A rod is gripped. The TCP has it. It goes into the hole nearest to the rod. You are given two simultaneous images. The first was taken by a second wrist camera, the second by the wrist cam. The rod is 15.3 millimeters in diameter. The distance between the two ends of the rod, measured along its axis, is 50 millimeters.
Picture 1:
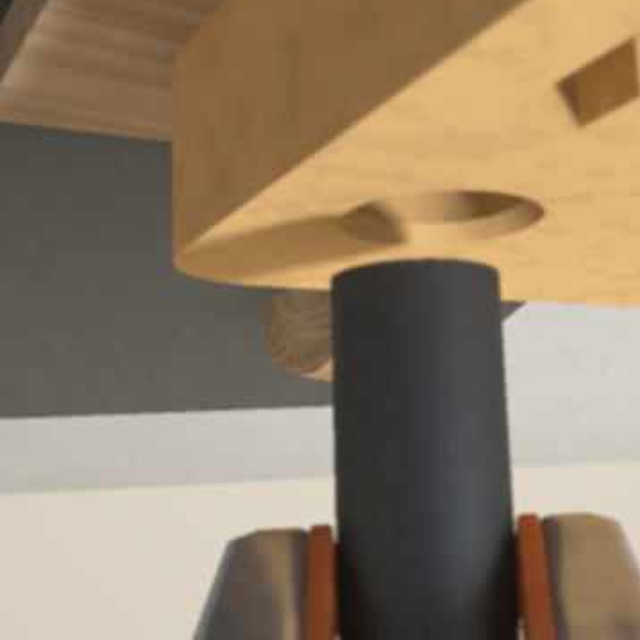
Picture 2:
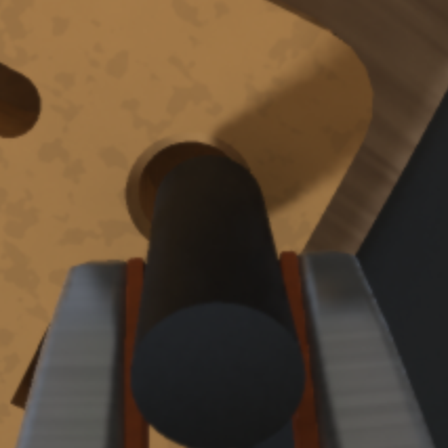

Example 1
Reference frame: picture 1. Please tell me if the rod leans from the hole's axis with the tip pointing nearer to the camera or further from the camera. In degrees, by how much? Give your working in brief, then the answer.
If it were straight, the rod would be seen about 78° from end-on
It's seen about 78° from end-on
Its rear end leans 78 - 78 = 0°
Final answer: 0°
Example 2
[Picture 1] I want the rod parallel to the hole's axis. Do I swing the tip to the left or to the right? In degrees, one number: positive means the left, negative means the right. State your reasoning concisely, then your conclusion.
Tip at [415, 277]
20 mm back along its center line: [424, 506]
If it were straight, that would be at [426, 505]
The difference has a component of 2.6 px to the left
At about 11.7 px/mm, that's 2.6 / 11.7 = 0.2 mm
Its rear end leans asin(0.2 / 20) = 1° that way, so its tip points to the right
Final answer: 1
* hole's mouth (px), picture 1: [441, 220]
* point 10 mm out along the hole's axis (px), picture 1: [447, 328]
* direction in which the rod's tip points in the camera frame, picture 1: [-0.05, -0.96, 0.27]
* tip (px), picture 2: [209, 207]
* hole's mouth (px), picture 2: [190, 195]
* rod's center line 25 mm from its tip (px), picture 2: [212, 274]
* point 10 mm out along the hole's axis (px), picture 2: [189, 217]
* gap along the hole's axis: 5.3 mm
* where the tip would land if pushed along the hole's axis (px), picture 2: [209, 196]
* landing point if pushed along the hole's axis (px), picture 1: [412, 220]
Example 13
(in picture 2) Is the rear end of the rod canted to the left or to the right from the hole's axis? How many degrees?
1° right
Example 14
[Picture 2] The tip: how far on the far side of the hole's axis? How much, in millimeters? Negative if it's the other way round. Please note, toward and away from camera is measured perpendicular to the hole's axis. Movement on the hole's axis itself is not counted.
0.1
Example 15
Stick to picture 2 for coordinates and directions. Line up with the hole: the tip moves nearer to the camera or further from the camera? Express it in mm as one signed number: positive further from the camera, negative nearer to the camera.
-0.1
